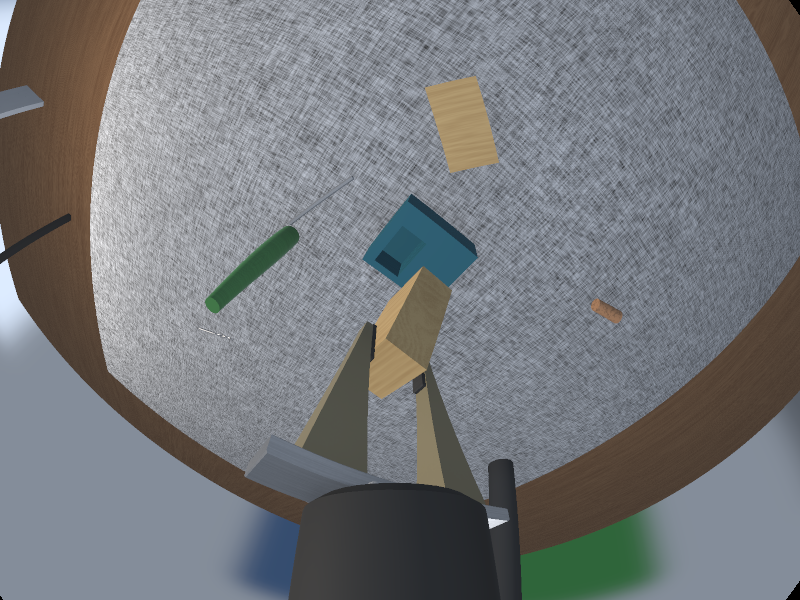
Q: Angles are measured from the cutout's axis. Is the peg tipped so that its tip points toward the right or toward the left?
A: Its tip points toward the right.
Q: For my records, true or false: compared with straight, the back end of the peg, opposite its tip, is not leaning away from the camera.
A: False
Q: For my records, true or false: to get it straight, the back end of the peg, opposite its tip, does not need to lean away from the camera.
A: True
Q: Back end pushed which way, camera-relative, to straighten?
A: Toward the camera.
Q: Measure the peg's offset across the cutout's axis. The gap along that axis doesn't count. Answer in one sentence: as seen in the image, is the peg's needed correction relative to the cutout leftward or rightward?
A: Its needed correction is leftward.
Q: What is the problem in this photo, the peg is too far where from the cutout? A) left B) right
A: B
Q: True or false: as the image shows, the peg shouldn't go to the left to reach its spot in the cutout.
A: False
